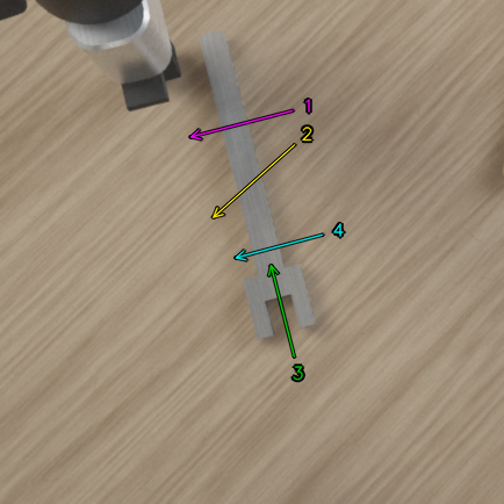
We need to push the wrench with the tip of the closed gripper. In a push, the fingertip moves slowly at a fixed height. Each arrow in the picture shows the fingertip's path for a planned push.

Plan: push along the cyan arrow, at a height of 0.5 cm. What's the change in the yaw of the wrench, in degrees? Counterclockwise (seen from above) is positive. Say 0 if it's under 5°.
-20

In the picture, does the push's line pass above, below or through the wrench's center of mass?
Below it

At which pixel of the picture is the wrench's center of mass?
(252, 192)

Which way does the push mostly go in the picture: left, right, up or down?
left

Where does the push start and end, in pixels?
From (322, 234) to (236, 257)
